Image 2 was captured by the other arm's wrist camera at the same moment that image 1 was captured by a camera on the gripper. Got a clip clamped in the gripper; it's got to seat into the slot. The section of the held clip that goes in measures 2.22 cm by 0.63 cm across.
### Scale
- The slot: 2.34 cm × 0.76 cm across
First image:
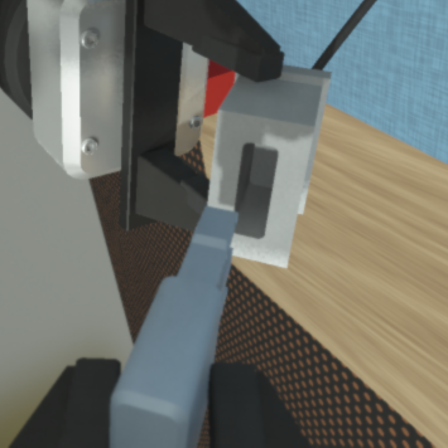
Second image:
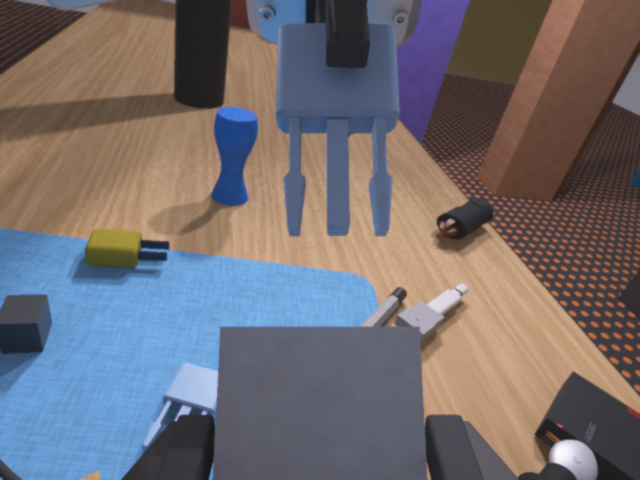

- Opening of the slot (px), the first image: [254, 192]
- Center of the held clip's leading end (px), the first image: [216, 252]
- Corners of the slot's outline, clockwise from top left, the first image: [243, 141], [279, 148], [263, 240], [230, 232]
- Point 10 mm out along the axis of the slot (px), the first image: [245, 216]
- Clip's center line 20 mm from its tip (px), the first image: [192, 323]
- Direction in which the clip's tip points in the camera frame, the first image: [0.27, -0.42, 0.87]
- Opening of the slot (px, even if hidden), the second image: [320, 328]
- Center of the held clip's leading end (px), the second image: [338, 232]
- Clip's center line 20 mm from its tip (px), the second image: [337, 142]
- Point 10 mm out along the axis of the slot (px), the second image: [320, 278]
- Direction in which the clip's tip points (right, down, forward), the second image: [0.00, 0.97, -0.26]
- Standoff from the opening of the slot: 19 mm
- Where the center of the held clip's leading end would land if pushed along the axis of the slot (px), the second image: [338, 327]
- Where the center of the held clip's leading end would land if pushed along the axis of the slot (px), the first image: [235, 203]
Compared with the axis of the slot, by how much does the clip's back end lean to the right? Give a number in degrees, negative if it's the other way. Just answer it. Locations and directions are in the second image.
0
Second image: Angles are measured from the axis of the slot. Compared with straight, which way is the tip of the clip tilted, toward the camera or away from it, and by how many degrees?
Toward the camera, 2°
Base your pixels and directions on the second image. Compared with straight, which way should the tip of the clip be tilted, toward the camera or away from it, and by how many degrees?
Away from the camera, 2°
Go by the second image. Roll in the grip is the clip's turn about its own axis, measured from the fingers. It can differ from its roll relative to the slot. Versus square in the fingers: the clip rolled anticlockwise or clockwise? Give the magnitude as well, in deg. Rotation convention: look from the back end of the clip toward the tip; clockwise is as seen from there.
2° clockwise
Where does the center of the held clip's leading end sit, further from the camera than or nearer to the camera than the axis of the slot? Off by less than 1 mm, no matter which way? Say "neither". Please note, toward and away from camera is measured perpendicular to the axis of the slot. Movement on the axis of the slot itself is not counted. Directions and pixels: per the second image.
Nearer
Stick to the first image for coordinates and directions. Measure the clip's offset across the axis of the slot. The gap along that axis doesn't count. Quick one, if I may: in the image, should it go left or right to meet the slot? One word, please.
right
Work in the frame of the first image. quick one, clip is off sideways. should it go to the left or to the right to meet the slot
to the right
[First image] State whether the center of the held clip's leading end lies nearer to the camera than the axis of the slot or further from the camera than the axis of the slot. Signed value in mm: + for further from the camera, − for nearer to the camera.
4
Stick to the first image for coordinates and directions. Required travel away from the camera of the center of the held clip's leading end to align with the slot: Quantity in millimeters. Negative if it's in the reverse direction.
-4
